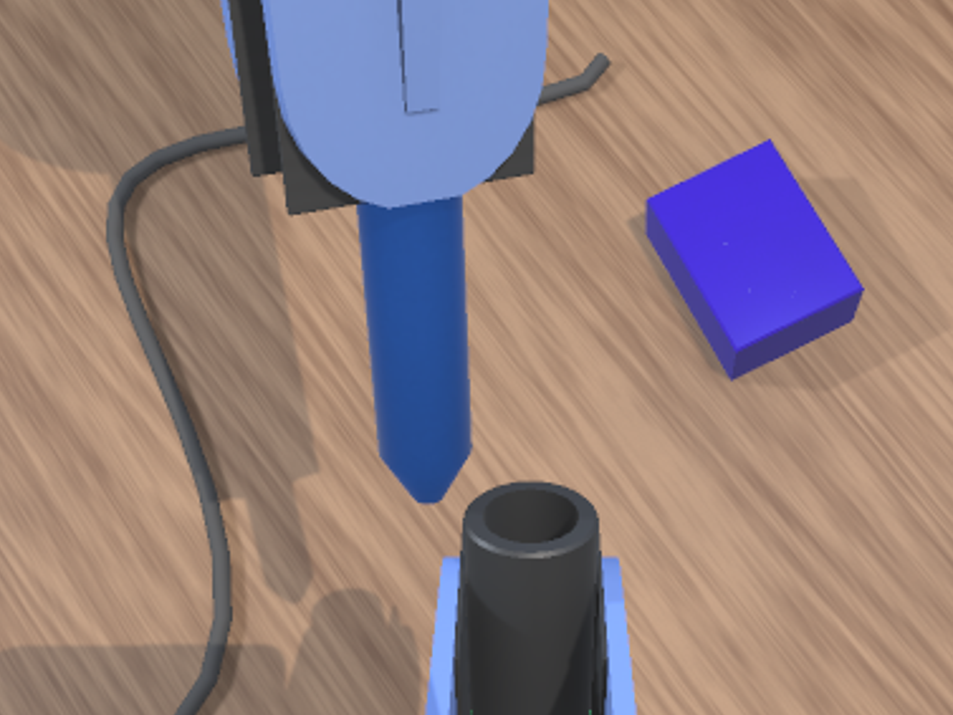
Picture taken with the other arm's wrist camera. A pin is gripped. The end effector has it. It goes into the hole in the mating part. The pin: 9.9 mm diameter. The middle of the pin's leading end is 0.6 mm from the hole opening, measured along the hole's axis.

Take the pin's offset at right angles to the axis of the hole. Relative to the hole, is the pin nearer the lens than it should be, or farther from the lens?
Farther
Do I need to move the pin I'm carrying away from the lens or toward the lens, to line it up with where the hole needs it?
I need to move it toward the lens.
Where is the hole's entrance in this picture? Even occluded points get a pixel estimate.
(530, 515)
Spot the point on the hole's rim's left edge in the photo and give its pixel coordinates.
(482, 516)
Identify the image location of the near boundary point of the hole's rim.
(533, 543)
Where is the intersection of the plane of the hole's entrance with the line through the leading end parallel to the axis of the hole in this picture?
(428, 500)
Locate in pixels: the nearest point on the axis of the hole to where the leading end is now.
(530, 510)
